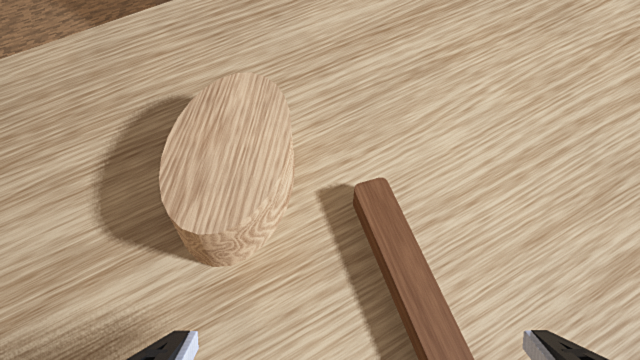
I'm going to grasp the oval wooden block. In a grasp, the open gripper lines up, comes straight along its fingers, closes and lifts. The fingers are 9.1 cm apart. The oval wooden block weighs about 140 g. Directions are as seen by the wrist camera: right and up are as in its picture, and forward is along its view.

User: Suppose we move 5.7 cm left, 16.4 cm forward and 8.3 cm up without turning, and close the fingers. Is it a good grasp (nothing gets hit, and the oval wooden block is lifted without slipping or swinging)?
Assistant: Yes.
